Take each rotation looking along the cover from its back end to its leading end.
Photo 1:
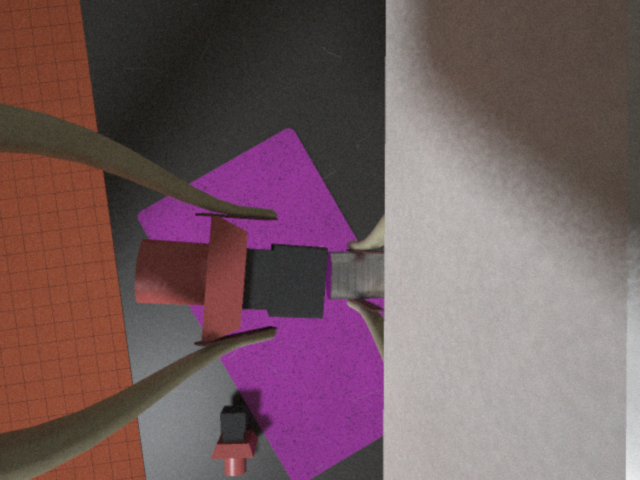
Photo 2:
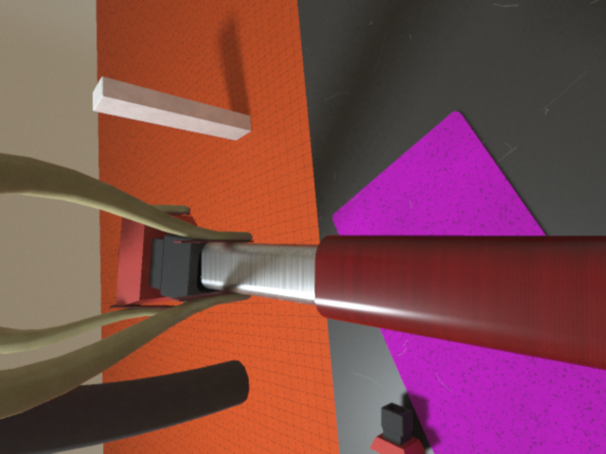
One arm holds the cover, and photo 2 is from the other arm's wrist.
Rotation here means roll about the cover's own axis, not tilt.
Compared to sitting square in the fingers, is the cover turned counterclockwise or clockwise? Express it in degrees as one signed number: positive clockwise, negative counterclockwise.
0
